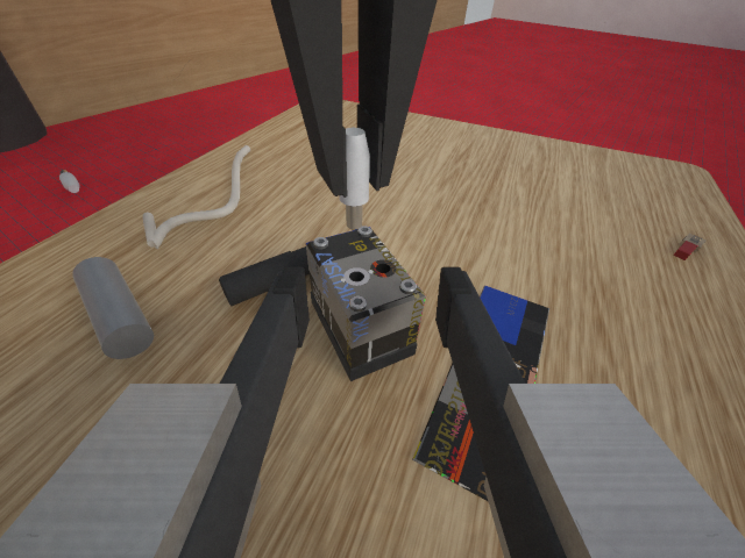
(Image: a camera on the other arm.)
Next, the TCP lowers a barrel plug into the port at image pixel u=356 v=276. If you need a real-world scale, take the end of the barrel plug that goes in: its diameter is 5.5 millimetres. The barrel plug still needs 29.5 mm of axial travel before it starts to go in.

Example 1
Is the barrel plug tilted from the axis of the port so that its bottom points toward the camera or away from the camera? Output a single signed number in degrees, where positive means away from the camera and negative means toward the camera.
-0.1

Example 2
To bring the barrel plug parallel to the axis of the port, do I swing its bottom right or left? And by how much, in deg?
Left, 0.4°

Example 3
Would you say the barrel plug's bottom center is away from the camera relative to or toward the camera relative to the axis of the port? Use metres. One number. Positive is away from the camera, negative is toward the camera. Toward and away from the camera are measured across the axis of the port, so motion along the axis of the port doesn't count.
-0.0062

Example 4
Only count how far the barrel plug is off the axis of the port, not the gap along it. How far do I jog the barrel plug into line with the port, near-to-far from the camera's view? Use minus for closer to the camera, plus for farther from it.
+6.2 mm
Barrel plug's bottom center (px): [354, 226]
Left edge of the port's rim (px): [349, 276]
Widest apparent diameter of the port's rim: 15 px
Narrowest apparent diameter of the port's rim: 10 px
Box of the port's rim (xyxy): [349, 271, 364, 281]
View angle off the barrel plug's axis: 54.8°
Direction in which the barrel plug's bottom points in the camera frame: [-0.03, 0.72, 0.69]
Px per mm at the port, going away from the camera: 1.7
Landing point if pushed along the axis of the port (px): [354, 287]
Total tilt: 0.4°
